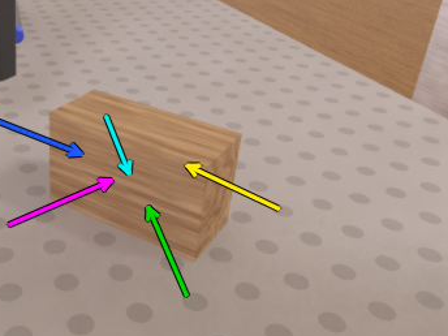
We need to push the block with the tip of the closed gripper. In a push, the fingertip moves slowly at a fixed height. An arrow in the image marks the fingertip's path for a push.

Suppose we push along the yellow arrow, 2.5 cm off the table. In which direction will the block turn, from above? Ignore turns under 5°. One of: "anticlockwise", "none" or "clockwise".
none
